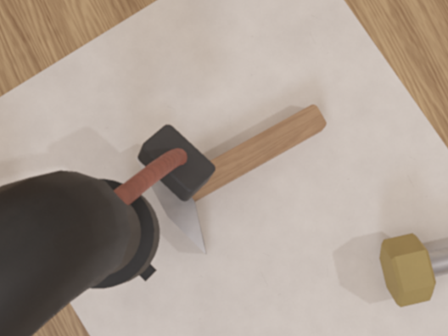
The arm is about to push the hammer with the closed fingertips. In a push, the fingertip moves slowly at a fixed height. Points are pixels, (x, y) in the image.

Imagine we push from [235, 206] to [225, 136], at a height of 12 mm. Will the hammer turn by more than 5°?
Yes.
